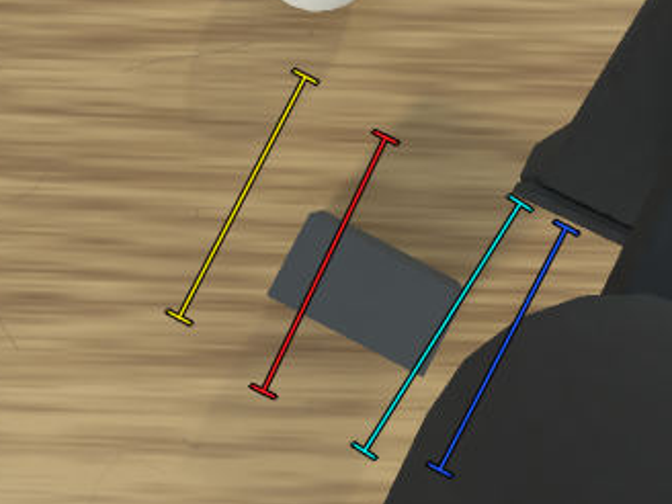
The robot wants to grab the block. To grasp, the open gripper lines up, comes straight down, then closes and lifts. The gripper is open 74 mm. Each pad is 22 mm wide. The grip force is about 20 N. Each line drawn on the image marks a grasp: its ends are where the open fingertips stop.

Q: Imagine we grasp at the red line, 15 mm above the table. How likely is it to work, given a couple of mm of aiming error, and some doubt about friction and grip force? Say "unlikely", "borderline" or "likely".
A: likely
